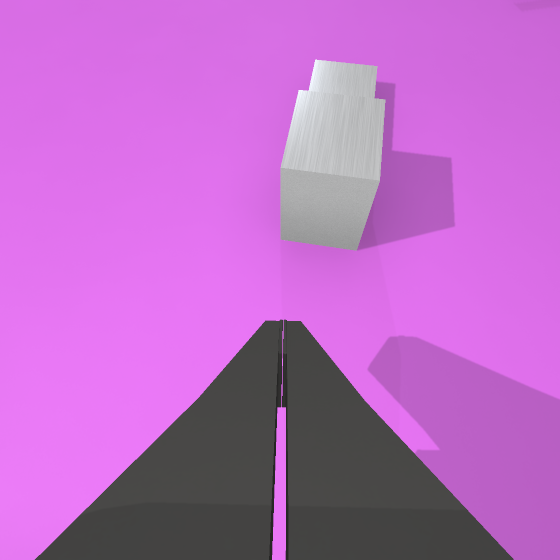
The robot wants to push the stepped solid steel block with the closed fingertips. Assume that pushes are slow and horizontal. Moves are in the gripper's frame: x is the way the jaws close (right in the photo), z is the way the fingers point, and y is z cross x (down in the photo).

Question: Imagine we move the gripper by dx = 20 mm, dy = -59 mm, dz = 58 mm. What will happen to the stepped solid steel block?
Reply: It slides along with almost no turn.

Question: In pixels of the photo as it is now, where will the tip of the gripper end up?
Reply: (333, 151)
